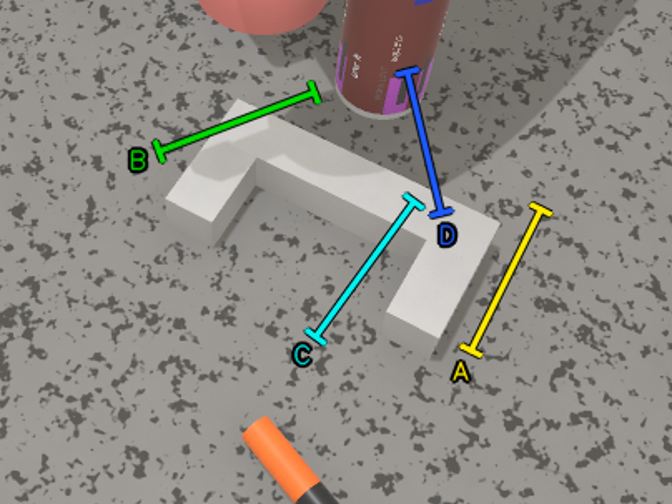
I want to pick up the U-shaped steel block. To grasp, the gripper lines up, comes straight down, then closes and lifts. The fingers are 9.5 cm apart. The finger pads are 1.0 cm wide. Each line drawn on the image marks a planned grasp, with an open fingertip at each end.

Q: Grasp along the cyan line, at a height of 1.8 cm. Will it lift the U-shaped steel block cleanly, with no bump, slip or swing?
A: No.
